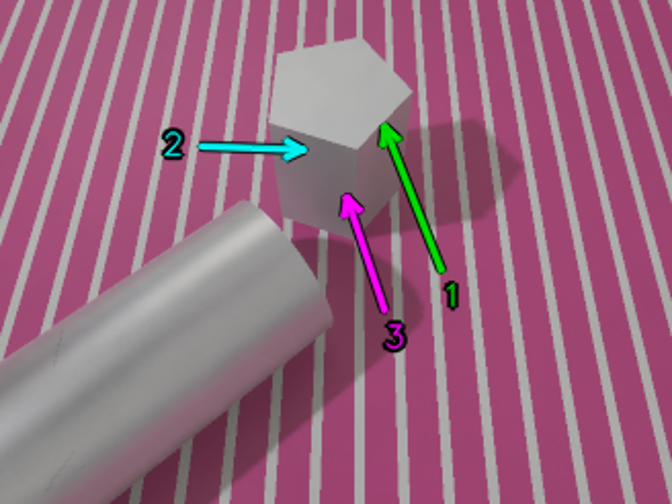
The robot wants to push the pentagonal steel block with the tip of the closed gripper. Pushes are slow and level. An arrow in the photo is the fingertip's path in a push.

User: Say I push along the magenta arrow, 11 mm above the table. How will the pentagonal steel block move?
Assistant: It slides along with almost no turn.
